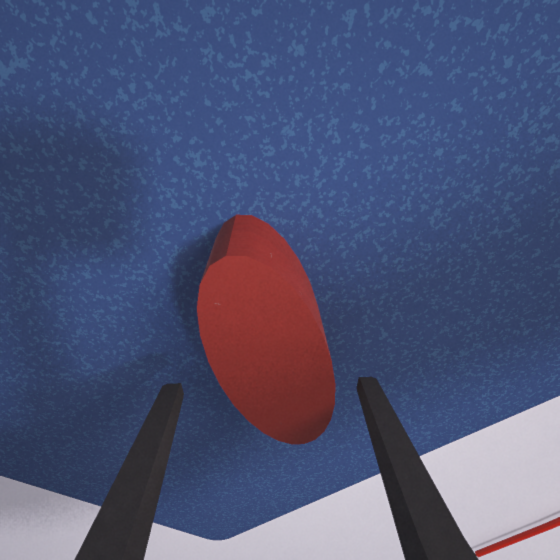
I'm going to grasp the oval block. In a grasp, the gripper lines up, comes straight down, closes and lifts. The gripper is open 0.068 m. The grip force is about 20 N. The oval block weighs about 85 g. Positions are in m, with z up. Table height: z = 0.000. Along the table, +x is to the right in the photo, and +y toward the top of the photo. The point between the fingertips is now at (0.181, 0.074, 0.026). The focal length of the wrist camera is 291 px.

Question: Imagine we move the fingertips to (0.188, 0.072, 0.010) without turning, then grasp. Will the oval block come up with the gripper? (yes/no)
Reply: yes

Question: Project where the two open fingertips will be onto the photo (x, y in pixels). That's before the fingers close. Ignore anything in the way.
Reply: (208, 361) and (362, 356)

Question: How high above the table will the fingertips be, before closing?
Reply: 0.010 m

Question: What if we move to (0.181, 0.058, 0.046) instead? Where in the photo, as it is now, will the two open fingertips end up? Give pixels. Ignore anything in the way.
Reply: (177, 464) and (365, 456)

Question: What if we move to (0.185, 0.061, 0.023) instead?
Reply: (198, 402) and (359, 396)

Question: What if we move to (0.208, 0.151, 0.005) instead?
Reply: (244, 167) and (459, 166)

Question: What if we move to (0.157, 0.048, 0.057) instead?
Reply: (104, 518) and (303, 508)

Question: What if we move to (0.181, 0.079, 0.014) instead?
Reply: (187, 356) and (351, 351)
